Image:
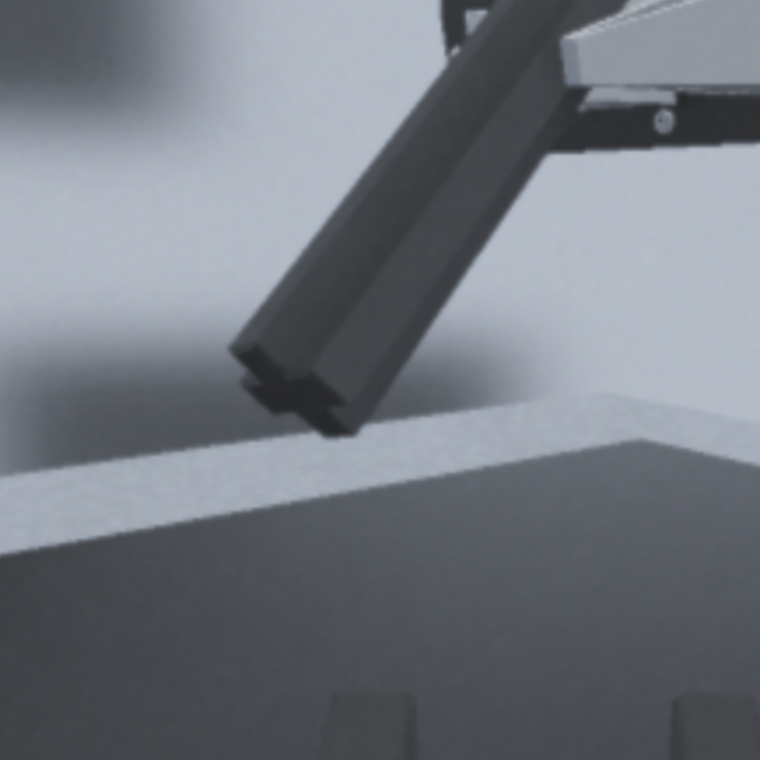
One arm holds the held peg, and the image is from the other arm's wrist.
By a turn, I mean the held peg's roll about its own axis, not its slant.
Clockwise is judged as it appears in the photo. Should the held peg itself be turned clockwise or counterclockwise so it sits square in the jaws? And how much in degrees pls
clockwise, 13°
